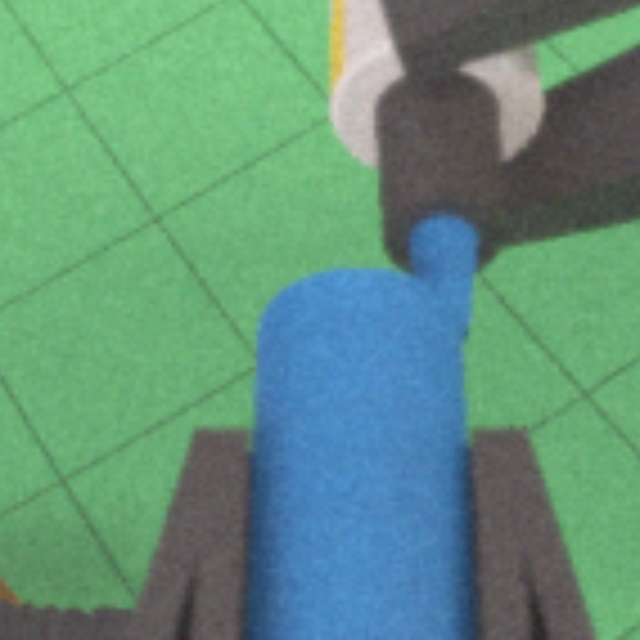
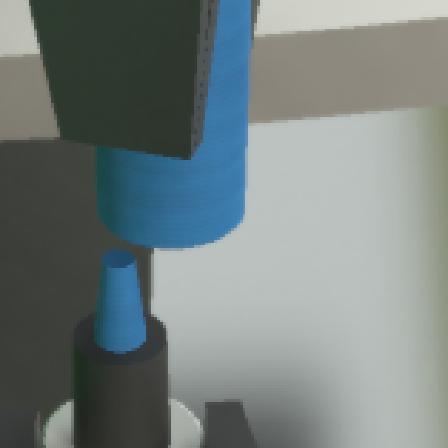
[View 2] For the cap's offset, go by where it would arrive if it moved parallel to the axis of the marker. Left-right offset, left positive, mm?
-5.4 mm

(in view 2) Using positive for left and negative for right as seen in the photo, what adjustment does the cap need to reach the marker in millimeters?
+5.4 mm

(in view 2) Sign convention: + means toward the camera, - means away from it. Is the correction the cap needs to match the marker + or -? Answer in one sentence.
The correction is +.

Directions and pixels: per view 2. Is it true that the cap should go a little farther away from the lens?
No
